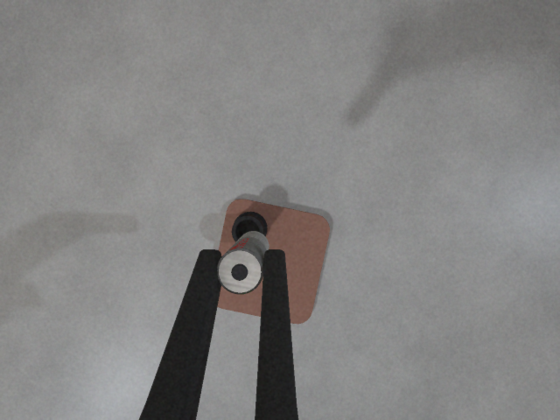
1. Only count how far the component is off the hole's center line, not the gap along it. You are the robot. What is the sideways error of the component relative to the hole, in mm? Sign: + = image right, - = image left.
+10 mm
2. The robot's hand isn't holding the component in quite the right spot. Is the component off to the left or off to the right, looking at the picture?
It's off to the right.
